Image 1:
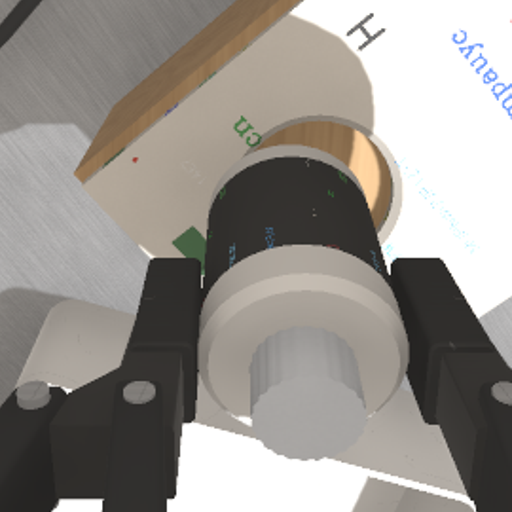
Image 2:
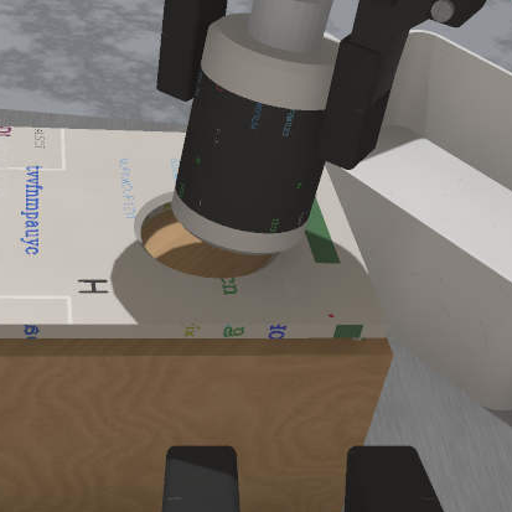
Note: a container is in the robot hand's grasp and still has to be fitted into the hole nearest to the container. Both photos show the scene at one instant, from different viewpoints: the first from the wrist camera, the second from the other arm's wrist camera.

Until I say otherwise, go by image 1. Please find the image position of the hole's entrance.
(316, 198)
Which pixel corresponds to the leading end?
(287, 211)
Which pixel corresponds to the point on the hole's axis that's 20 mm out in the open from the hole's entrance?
(326, 231)
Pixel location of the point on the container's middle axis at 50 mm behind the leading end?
(301, 353)
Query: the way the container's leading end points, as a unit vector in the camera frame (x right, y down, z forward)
[0.03, -0.45, 0.89]
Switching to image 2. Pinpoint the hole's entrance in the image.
(208, 231)
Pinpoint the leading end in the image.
(236, 222)
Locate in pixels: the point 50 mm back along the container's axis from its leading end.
(280, 51)
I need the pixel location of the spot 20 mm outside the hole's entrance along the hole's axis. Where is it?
(217, 172)
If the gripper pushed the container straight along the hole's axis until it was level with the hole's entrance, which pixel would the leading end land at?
(233, 240)
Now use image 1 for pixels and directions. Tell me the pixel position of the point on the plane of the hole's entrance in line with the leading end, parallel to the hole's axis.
(285, 201)
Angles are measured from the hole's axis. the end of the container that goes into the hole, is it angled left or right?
right
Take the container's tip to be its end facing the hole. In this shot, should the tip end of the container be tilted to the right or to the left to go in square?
It should be tilted to the left.
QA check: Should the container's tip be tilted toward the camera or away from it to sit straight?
The tip should be tilted 8° away from the camera.
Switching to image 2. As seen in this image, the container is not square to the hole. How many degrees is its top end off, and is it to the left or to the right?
4 degrees, to the right
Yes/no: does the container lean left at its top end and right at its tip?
no
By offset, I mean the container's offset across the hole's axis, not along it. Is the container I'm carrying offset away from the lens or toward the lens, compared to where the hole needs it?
It's offset toward the lens.
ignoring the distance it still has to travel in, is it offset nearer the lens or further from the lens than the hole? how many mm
nearer the lens, 2.6 mm
